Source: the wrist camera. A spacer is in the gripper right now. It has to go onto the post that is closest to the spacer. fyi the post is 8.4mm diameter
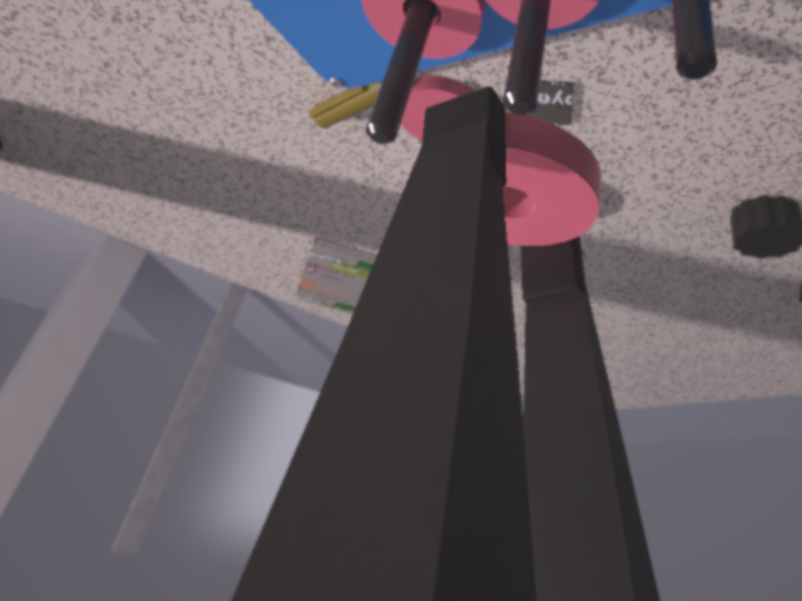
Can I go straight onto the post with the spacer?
Yes. It's lined up and straight, so slide it straight on.
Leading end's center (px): (513, 170)
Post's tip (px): (519, 108)
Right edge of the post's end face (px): (529, 110)
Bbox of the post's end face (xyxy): [508, 101, 529, 115]
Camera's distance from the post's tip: 13.1 cm
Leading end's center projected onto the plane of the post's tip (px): (522, 107)
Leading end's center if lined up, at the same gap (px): (509, 171)
